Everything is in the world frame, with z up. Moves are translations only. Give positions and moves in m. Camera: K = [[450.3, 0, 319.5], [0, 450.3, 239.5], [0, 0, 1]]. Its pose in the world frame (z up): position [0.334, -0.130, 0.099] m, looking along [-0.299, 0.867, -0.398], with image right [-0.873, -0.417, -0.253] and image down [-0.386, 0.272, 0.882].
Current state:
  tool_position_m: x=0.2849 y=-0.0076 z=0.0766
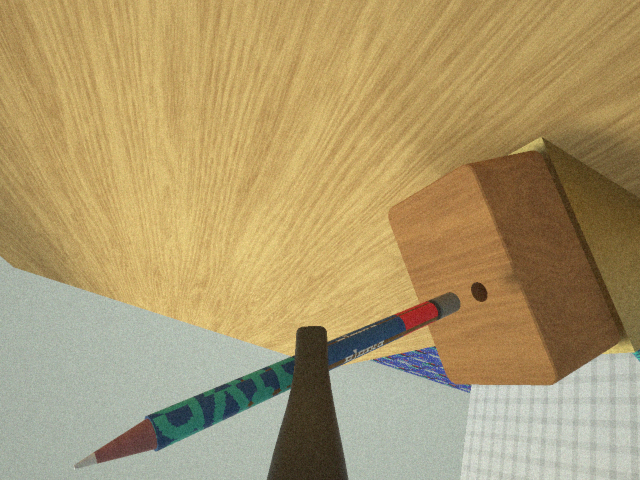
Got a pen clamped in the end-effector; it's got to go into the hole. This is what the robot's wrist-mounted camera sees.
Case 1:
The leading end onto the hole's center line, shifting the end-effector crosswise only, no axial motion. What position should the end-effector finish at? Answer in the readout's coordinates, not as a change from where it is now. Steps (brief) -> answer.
Now at x=0.2849 y=-0.0076 z=0.0766
Move by x=-0.0008 y=0.0078 z=0.0011
x: 0.2849 - 0.0008 = 0.2841
y: -0.0076 + 0.0078 = 0.0002
z: 0.0766 + 0.0011 = 0.0777
So: x=0.2841 y=0.0002 z=0.0777
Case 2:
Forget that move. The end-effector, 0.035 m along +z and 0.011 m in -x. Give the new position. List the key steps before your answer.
Now at x=0.2849 y=-0.0076 z=0.0766
Move by x=-0.0110 y=0.0000 z=0.0350
x: 0.2849 - 0.0110 = 0.2739
y: -0.0076 + 0.0000 = -0.0076
z: 0.0766 + 0.0350 = 0.1116
So: x=0.2739 y=-0.0076 z=0.1116
